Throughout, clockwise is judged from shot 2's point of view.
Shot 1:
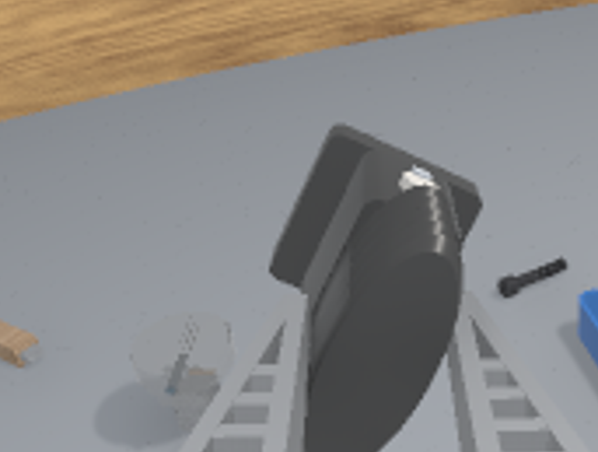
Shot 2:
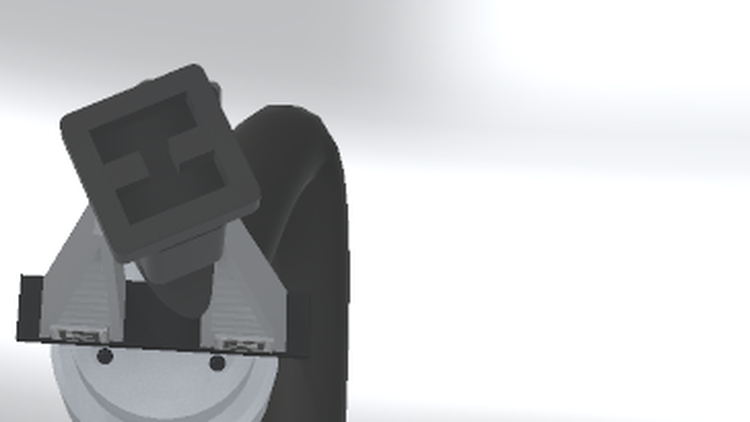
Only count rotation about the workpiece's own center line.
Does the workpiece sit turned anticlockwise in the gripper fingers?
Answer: yes
